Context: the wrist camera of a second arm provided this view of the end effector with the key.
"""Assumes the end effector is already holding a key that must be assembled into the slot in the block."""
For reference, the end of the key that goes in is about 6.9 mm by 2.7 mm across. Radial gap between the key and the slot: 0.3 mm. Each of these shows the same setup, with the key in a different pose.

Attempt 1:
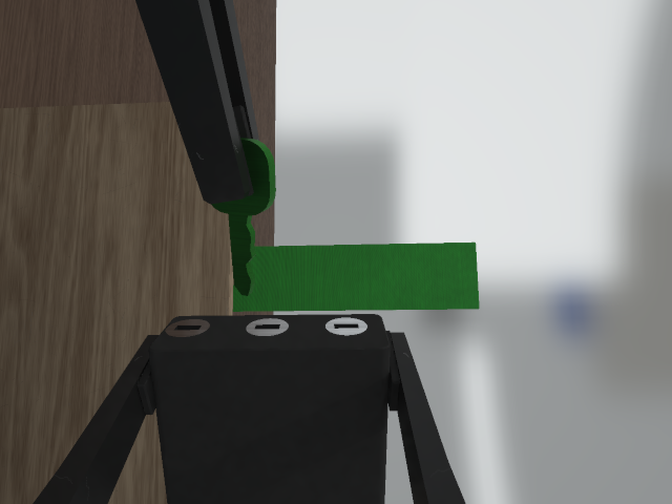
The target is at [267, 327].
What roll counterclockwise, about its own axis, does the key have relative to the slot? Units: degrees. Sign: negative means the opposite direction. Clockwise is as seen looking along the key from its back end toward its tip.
-19.3
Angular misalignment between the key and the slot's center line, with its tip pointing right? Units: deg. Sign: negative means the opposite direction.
+0.6
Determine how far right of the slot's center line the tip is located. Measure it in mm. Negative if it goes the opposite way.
-5.7
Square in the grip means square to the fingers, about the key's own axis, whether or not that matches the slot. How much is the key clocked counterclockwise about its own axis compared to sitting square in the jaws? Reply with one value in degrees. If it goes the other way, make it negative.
-8.8
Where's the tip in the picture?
[246, 293]

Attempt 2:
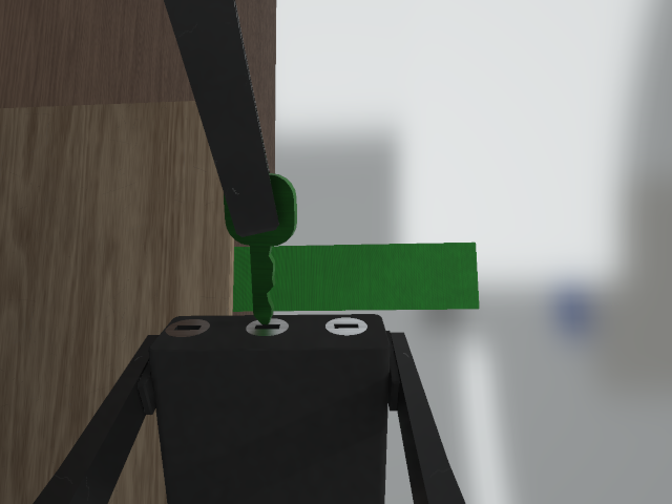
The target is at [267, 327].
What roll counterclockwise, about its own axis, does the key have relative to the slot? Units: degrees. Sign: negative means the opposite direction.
-8.7
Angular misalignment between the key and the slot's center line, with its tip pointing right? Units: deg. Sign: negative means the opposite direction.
0.0
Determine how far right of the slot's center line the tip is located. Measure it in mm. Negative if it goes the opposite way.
-0.4
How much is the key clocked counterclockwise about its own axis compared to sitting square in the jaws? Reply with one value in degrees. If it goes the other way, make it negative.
-15.7
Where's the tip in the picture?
[265, 322]

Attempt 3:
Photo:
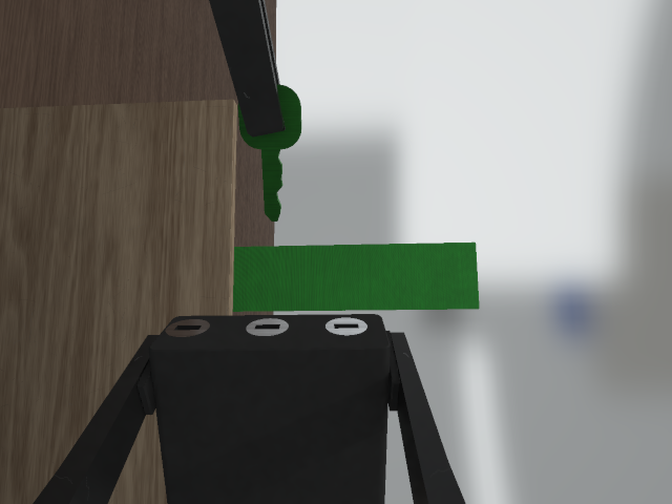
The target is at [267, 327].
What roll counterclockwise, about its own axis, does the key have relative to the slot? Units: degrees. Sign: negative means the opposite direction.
0.0
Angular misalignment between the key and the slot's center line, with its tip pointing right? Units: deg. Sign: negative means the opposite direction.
+0.3
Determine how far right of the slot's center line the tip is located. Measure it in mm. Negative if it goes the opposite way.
+3.9
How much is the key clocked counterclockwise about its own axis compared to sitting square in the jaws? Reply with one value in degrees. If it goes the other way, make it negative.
0.0
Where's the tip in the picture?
[274, 220]

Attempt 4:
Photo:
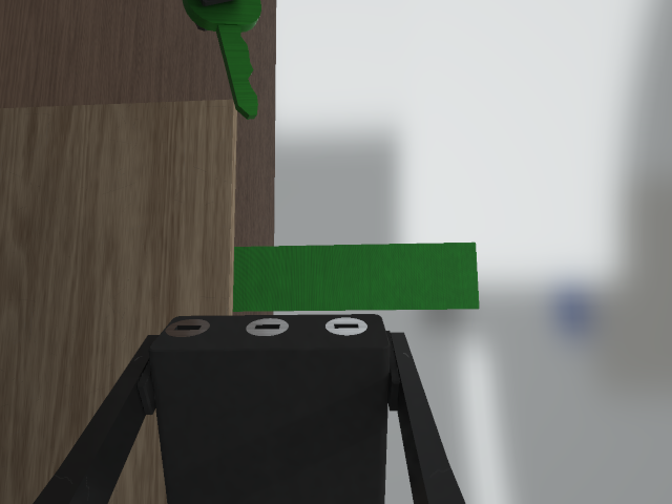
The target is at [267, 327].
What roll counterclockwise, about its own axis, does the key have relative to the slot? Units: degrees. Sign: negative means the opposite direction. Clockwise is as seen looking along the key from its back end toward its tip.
+29.0
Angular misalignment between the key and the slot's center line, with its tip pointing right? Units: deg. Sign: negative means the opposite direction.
+11.2
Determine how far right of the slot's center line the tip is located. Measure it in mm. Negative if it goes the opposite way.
-1.7
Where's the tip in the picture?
[251, 117]

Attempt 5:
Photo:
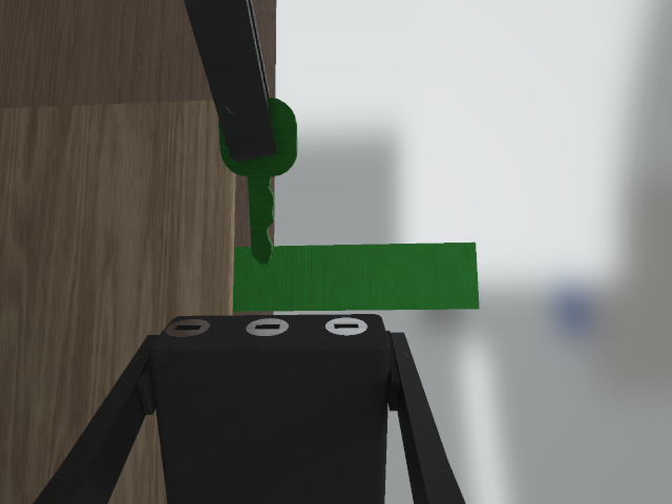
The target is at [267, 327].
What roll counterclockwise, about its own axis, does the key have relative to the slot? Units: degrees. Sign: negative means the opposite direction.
0.0
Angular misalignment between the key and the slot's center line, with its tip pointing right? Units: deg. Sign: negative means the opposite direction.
0.0
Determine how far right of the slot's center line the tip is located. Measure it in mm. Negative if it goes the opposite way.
0.0
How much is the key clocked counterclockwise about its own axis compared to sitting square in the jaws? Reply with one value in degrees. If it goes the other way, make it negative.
-2.4
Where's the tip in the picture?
[264, 262]

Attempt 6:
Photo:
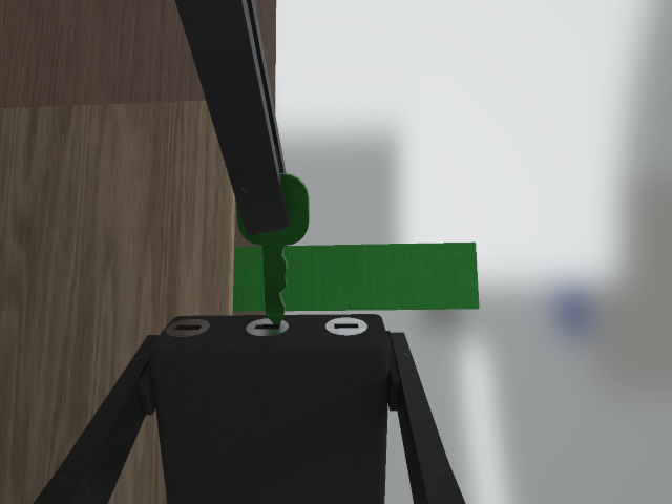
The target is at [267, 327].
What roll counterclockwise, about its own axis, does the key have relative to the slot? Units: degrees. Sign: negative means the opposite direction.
-1.8
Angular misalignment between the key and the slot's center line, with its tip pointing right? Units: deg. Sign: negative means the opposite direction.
0.0
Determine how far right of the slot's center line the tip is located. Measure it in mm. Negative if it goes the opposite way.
+3.2
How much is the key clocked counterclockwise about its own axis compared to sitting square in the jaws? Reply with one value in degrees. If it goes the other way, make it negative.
0.0
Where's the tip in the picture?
[277, 322]

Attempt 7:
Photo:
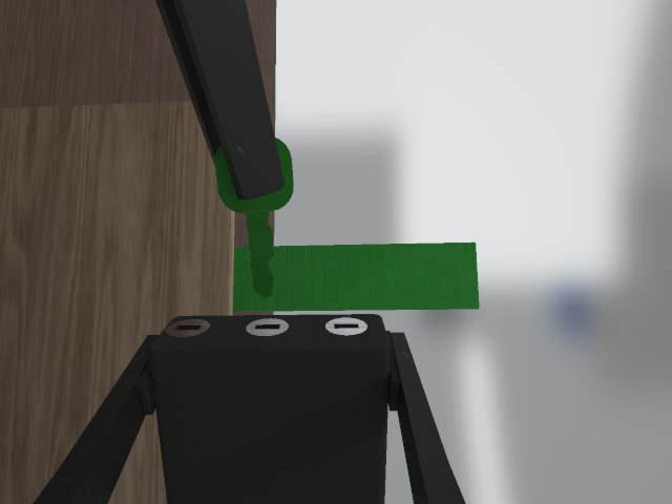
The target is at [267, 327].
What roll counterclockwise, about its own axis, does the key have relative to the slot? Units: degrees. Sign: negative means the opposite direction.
+15.5
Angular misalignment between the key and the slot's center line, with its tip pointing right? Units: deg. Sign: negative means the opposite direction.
+2.7
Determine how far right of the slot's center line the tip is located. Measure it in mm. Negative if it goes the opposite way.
+0.1
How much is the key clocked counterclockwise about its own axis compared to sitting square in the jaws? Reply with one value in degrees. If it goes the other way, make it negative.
-11.5
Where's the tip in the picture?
[266, 296]

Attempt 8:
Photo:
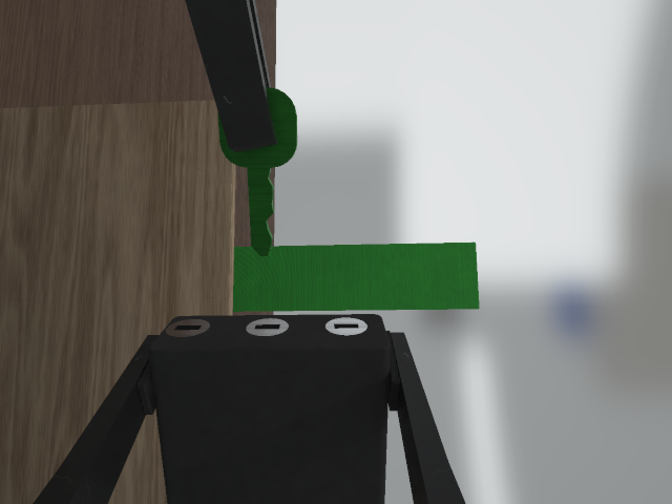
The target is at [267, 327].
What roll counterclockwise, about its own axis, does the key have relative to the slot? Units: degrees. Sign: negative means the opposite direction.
0.0
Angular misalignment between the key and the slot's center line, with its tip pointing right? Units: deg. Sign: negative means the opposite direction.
0.0
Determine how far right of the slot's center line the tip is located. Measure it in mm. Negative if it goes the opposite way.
0.0
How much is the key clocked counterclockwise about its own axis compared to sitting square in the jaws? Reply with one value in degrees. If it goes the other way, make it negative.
0.0
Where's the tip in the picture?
[264, 254]
